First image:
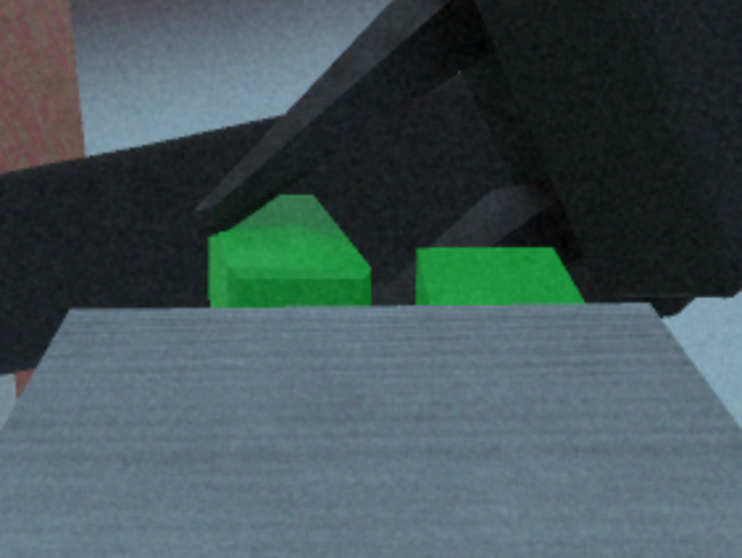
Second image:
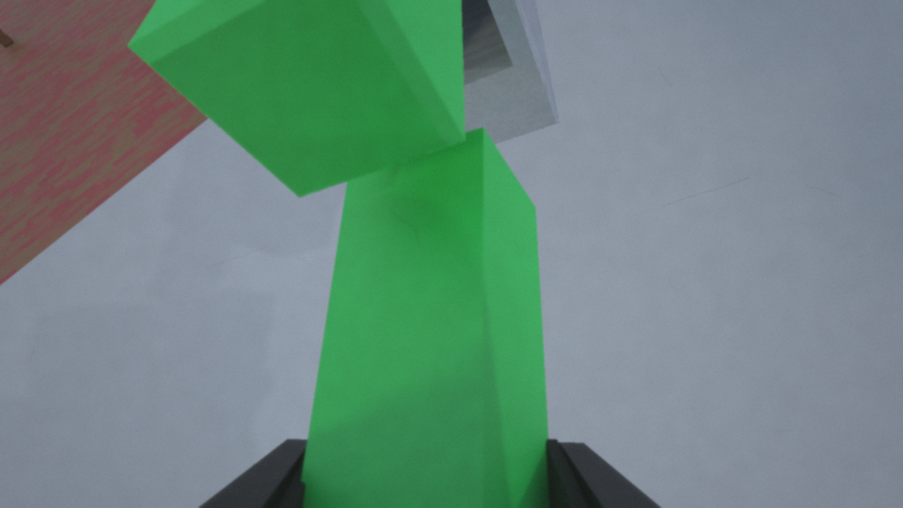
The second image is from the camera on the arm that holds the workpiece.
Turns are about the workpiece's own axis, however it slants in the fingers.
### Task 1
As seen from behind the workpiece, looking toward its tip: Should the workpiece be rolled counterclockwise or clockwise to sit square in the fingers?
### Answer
Clockwise
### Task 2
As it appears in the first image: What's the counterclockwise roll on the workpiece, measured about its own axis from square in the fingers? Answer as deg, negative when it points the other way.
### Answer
-29
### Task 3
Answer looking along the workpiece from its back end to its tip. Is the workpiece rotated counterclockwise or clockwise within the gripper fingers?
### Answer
Counterclockwise
